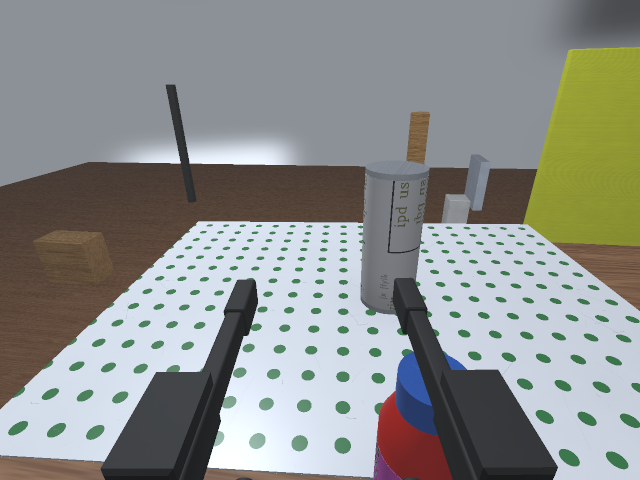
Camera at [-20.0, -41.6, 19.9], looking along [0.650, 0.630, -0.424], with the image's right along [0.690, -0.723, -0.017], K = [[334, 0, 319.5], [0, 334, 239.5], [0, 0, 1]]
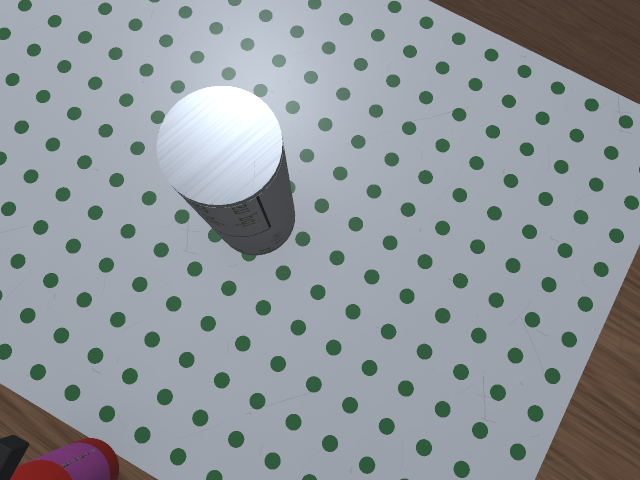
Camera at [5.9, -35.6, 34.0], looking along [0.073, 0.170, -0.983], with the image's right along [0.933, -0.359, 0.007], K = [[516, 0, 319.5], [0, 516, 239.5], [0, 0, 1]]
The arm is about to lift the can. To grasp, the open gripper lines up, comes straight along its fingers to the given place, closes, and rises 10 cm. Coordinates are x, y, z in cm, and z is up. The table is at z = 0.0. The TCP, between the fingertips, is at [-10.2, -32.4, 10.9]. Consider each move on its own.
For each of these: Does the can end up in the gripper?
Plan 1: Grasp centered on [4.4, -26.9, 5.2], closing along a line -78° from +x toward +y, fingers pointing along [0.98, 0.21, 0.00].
Yes
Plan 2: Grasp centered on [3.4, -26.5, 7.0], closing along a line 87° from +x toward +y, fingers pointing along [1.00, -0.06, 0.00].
No
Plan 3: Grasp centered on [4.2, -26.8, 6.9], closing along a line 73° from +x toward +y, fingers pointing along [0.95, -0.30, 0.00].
Yes
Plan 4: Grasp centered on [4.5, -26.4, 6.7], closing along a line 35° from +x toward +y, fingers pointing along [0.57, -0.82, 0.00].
Yes
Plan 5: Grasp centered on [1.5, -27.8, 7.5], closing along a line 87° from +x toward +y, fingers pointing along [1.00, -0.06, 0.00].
No
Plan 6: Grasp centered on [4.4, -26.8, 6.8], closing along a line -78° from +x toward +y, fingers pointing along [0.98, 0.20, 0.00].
Yes
